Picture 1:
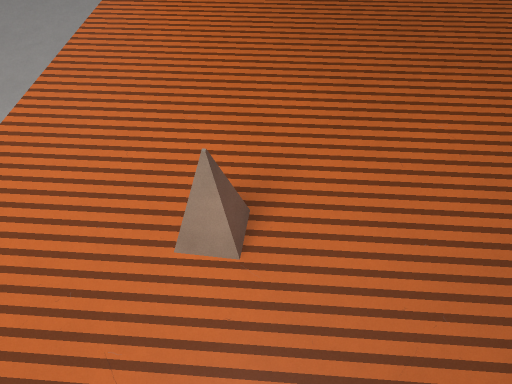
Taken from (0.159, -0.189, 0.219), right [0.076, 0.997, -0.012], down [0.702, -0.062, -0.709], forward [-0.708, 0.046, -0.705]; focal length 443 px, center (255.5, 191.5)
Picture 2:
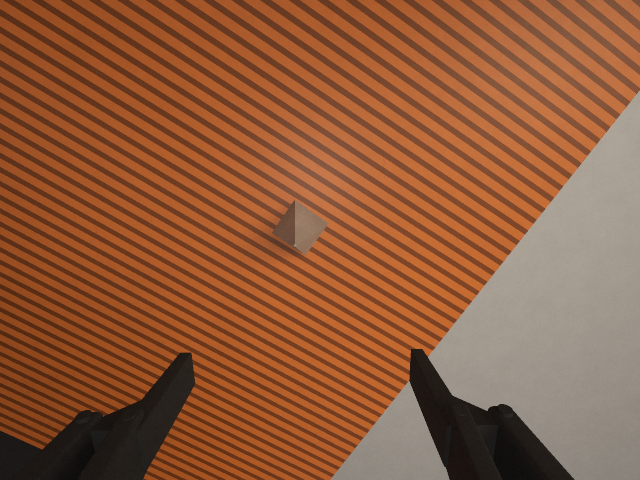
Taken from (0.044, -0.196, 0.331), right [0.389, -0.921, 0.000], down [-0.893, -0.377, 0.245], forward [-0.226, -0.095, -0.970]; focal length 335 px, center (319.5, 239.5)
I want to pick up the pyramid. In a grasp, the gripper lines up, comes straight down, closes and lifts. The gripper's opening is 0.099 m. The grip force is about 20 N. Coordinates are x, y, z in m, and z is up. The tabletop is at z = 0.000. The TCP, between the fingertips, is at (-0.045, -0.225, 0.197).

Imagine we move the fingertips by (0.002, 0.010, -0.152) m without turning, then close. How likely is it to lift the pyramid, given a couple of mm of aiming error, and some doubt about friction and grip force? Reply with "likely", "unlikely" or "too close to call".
unlikely
